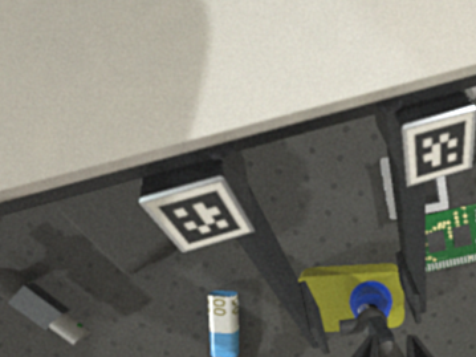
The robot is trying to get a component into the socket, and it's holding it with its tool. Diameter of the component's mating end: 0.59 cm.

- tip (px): (364, 309)
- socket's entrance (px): (371, 310)
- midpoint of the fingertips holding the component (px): (392, 354)
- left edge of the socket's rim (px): (364, 310)
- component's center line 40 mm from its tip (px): (384, 347)
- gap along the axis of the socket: 0.7 mm
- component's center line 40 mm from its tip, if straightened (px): (364, 349)
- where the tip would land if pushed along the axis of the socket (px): (364, 309)
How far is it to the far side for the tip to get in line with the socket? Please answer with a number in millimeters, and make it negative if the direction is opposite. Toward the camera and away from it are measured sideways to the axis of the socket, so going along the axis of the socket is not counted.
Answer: 0.7
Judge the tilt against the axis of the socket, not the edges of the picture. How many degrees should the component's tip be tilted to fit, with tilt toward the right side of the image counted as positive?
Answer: 11°
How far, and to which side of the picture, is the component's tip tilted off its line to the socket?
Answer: 11° to the left
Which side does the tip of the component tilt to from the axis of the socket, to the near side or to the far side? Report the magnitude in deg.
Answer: 0 degrees
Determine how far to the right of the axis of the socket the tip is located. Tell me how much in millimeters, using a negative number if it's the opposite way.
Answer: -3.5
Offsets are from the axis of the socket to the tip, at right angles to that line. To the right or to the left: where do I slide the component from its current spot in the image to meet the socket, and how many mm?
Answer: To the right, 3.5 mm
